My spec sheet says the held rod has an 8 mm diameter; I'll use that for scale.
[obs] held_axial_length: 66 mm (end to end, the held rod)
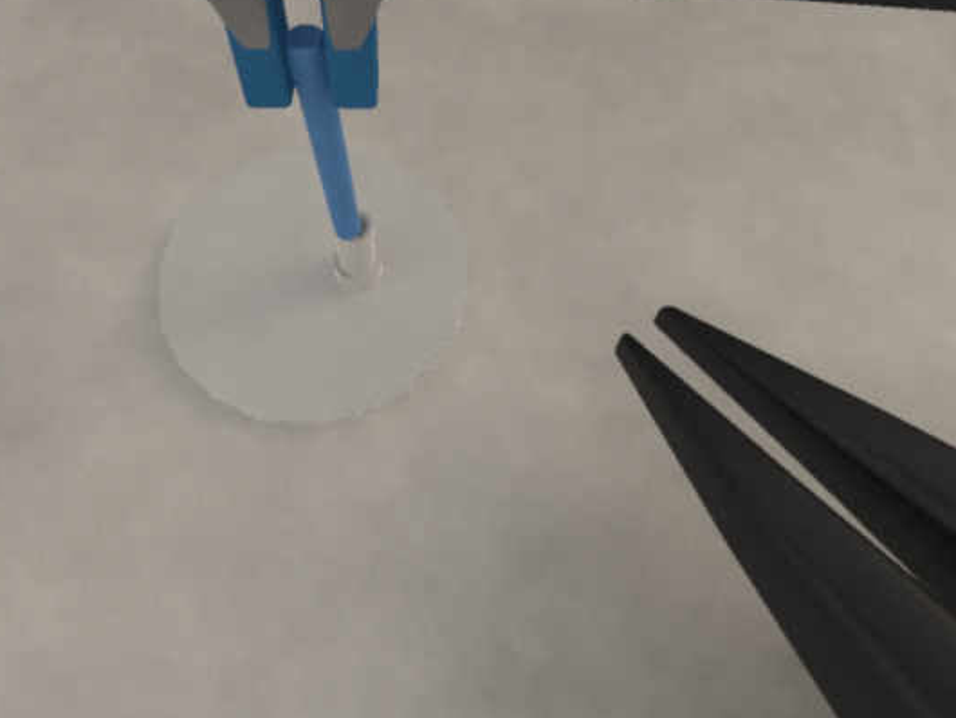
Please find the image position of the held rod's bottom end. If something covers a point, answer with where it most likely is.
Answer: (347, 229)
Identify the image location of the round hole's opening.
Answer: (353, 224)
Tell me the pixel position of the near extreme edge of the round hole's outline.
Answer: (354, 236)
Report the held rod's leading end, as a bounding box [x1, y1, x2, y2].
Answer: [336, 219, 359, 239]
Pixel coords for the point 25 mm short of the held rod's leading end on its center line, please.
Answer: (335, 175)
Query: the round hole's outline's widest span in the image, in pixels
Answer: 28 px
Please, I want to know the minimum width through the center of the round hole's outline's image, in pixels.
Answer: 23 px
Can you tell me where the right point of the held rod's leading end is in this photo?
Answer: (359, 227)
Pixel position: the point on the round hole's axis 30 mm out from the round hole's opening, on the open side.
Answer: (344, 159)
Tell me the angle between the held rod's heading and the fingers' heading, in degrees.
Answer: 7 degrees
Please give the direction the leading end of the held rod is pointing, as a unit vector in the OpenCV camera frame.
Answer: [0.05, 0.44, 0.89]
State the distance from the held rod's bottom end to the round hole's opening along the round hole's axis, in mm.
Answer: 2.6 mm
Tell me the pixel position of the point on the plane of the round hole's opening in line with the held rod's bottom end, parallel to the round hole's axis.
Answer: (348, 234)
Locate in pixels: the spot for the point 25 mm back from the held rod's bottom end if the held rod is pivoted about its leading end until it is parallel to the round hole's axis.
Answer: (339, 175)
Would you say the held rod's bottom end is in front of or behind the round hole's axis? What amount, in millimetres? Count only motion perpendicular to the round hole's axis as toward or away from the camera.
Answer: in front, 3.0 mm
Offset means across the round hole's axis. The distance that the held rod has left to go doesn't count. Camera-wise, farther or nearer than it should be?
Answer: Nearer
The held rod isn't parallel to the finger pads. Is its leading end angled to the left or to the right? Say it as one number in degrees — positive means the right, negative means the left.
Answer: 3
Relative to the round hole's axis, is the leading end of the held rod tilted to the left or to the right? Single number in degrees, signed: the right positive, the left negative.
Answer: 3
